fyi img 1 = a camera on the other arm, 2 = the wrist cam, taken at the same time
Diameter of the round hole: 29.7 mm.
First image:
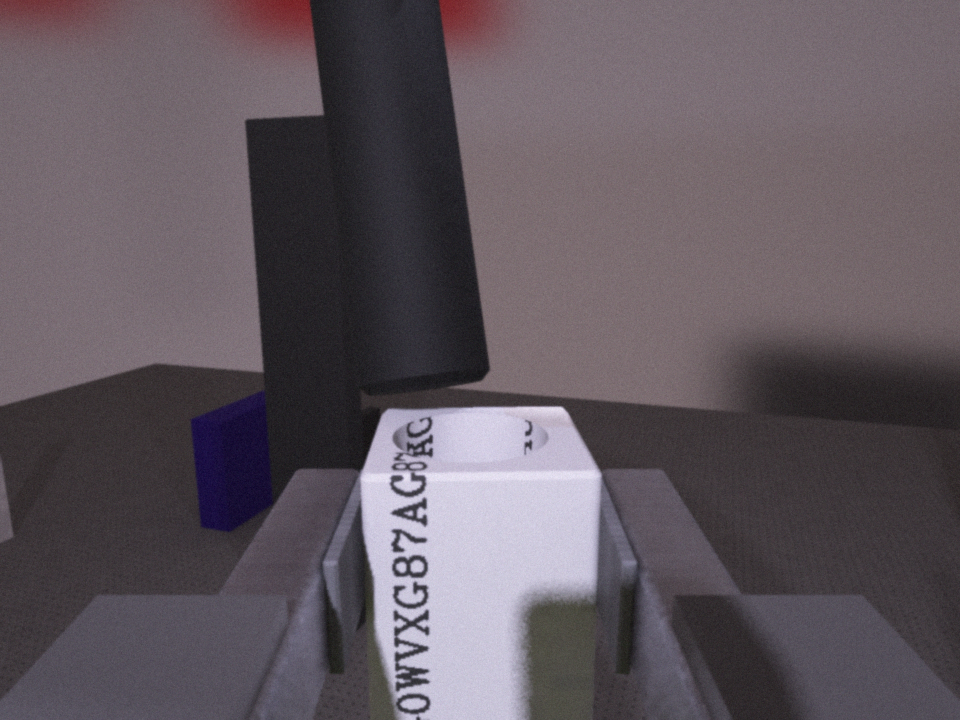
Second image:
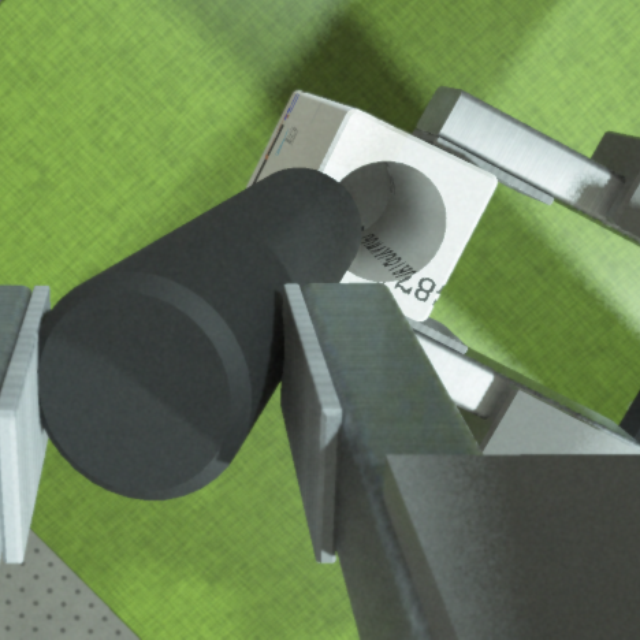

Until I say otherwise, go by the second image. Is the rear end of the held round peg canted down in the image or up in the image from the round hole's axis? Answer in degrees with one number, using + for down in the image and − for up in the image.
-1
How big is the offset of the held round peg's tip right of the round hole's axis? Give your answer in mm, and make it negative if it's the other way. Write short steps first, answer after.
Tip at x=301, y=226, round hole at x=384, y=222
Gap along the axis ≈ 4.6 mm
Pushed straight in, it lands at x=298, y=222
Its miss has a component of 86.1 px left
Scale that way ≈ 4.16 px/mm
Offset = 86.1 / 4.16 = 20.7 mm
=> -20.7
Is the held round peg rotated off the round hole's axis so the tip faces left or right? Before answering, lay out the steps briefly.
Tip at x=301, y=226
50 mm back along its center line: x=255, y=271
If it were straight, that would be at x=340, y=277
The difference has a component of 83.2 px left
At about 5.39 px/mm, that's 83.2 / 5.39 = 15.4 mm
Its rear end leans asin(15.4 / 50) = 18° that way, so its tip points right
=> right
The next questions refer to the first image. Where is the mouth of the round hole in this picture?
x=470, y=435
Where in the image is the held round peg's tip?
x=425, y=388
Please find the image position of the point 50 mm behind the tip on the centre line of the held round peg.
x=396, y=162
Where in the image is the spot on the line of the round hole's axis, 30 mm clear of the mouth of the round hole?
x=469, y=277
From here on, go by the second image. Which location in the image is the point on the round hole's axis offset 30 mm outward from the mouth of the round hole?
x=417, y=248
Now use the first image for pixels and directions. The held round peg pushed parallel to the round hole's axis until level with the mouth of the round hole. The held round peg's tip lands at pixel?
x=426, y=408
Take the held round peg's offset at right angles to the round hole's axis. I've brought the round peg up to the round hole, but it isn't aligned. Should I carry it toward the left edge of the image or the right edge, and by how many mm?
The right edge, 8.9 mm
